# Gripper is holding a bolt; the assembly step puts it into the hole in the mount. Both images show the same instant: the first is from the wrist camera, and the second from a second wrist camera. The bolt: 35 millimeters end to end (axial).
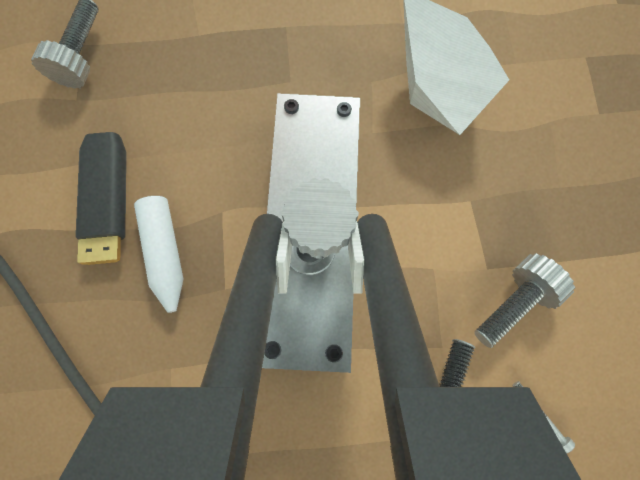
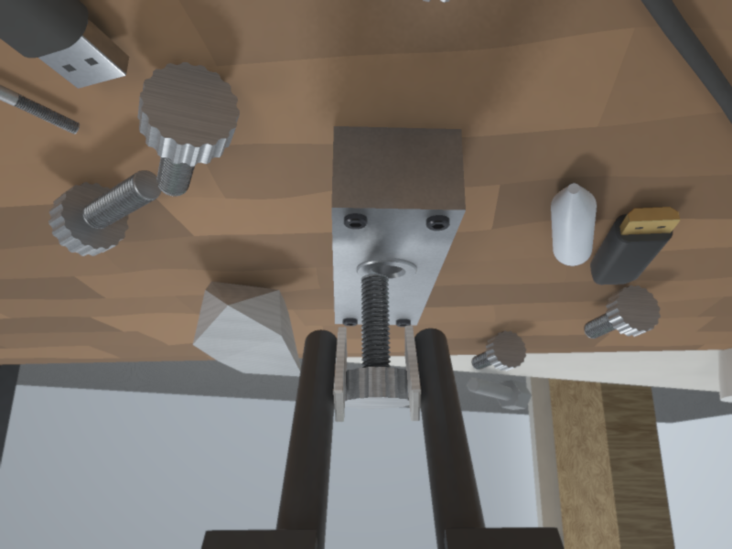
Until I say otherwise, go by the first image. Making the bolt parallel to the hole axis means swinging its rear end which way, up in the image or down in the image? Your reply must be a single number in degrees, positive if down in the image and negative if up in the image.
0
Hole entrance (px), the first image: [309, 248]
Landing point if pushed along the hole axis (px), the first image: [319, 248]
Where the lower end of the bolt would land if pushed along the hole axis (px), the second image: [374, 272]
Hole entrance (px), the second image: [386, 272]
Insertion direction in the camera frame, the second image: [0.01, -0.94, 0.34]
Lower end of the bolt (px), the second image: [374, 278]
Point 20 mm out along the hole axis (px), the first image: [309, 231]
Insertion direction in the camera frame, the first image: [-0.02, 0.27, 0.96]
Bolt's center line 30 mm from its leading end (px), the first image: [319, 219]
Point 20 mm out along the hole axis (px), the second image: [387, 341]
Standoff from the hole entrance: 1.8 mm
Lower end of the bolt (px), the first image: [319, 247]
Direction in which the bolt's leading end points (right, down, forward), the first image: [0.00, 0.26, 0.96]
